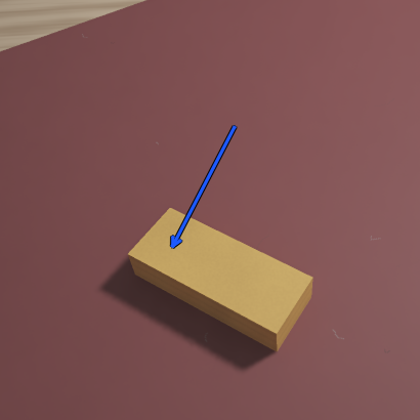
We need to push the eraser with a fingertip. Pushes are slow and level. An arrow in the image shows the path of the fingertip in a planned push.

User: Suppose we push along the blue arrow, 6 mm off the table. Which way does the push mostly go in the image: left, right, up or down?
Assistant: down

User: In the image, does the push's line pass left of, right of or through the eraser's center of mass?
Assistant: Left of it

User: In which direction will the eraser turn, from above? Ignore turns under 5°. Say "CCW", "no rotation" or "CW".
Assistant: CCW
